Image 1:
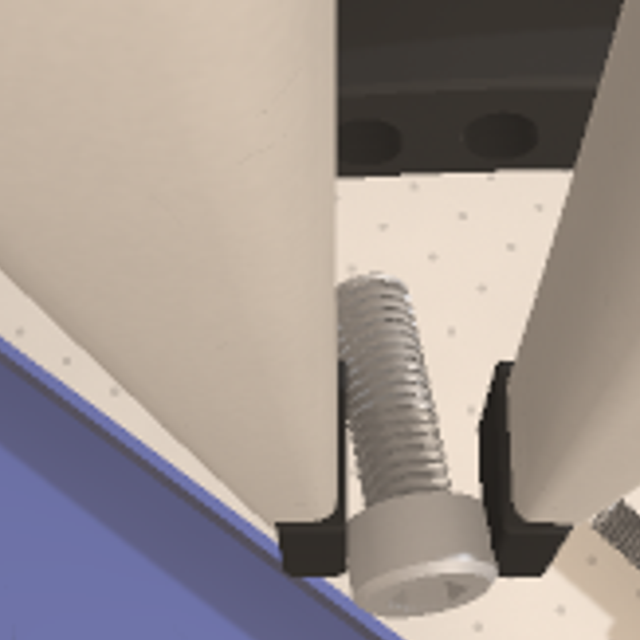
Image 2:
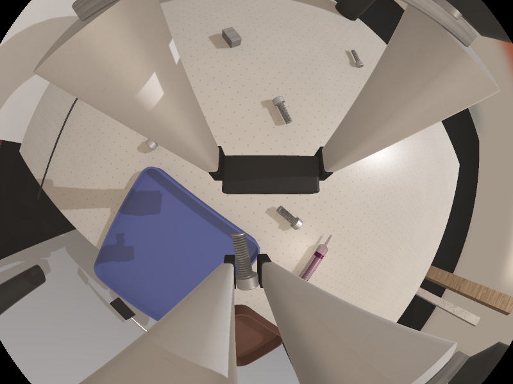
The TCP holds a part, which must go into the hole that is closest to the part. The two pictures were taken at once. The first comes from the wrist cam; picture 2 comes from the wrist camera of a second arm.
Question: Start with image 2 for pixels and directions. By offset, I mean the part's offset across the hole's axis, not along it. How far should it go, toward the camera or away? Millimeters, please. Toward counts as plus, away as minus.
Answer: -4.2 mm
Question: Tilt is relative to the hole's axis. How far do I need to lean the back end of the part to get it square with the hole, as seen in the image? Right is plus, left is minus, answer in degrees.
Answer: -9°
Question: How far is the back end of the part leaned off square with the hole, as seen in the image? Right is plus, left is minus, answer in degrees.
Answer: 9°
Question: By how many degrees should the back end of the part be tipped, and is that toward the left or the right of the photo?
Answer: 9°, toward the left.
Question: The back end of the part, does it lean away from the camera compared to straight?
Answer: No
